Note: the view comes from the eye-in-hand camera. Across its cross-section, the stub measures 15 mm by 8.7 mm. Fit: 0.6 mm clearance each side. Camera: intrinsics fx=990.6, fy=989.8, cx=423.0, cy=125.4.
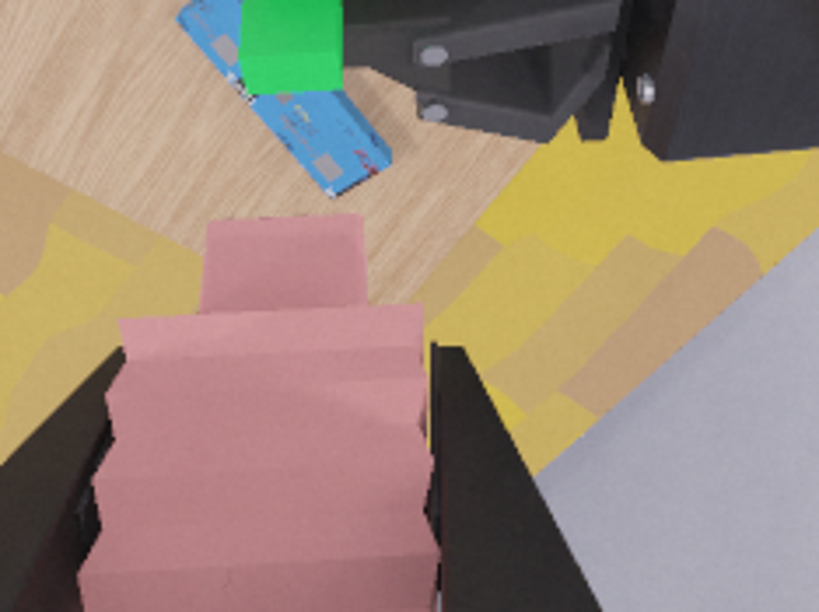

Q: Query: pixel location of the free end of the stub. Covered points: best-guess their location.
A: (291, 73)
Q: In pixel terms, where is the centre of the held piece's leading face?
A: (290, 245)
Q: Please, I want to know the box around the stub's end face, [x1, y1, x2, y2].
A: [237, 51, 343, 95]
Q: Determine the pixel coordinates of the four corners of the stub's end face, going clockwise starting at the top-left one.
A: (237, 57), (337, 51), (343, 89), (247, 95)
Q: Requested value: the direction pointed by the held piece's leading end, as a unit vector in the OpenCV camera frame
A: [-0.06, -0.77, 0.64]
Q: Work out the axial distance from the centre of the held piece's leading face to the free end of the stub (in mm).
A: 28
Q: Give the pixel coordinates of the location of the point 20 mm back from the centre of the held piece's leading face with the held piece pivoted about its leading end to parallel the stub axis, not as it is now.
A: (286, 377)
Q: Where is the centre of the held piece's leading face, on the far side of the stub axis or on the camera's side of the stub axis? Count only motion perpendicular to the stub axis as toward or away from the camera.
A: far side
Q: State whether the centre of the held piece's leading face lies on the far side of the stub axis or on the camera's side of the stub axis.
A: far side
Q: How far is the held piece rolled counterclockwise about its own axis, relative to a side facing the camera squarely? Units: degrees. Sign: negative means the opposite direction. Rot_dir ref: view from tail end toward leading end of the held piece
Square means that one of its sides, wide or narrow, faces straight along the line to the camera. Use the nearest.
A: 7
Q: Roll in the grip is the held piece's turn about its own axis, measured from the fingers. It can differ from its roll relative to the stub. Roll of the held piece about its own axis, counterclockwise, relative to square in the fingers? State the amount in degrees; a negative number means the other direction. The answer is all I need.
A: 0
